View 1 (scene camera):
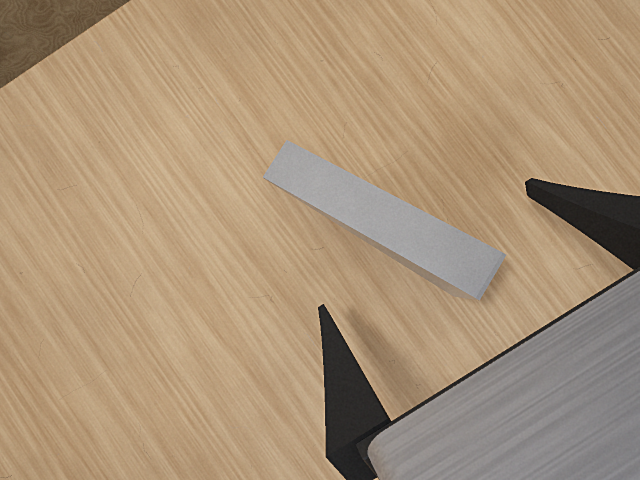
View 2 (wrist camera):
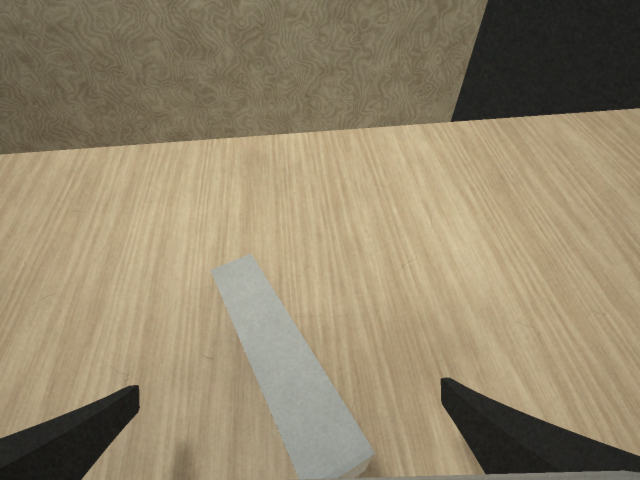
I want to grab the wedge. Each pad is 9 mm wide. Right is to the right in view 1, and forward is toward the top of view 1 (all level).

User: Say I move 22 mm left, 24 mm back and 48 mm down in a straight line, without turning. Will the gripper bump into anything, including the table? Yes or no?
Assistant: Yes
